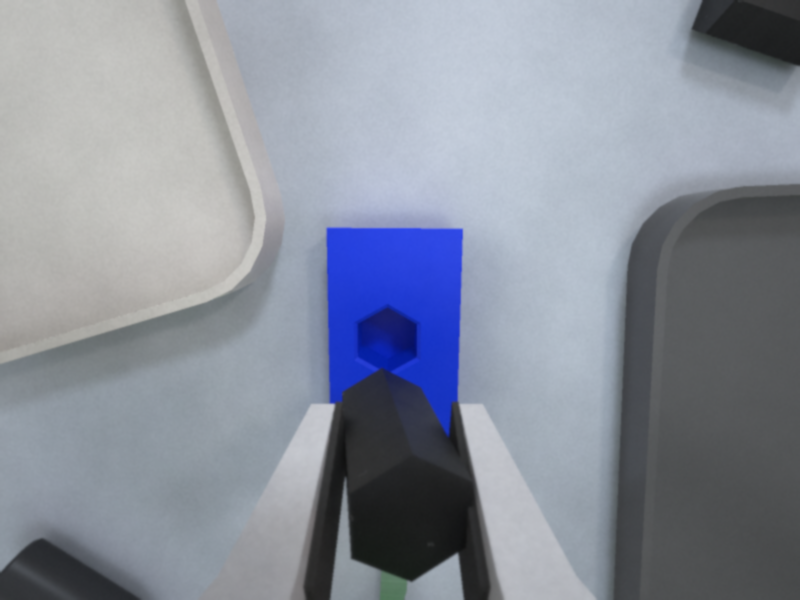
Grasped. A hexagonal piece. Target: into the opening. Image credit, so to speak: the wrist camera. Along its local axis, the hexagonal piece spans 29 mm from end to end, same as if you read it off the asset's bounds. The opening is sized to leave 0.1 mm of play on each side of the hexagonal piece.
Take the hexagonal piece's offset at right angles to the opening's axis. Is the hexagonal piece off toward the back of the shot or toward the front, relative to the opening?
Toward the back
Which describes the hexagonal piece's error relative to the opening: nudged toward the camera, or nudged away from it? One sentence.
It's nudged away from the camera.
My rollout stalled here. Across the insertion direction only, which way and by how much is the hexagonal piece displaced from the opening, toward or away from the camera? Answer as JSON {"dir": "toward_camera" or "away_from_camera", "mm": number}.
{"dir": "away_from_camera", "mm": 6}
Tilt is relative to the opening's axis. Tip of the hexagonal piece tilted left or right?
Left
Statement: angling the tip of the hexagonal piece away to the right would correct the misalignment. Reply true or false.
true
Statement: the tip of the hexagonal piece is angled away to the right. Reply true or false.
false
